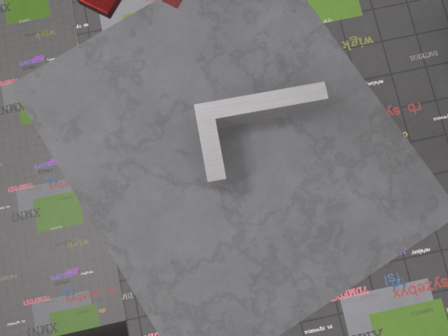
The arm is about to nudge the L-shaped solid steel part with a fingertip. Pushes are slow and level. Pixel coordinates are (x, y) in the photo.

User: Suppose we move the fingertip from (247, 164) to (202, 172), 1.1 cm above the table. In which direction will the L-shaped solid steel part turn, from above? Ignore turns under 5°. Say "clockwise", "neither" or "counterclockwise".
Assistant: clockwise
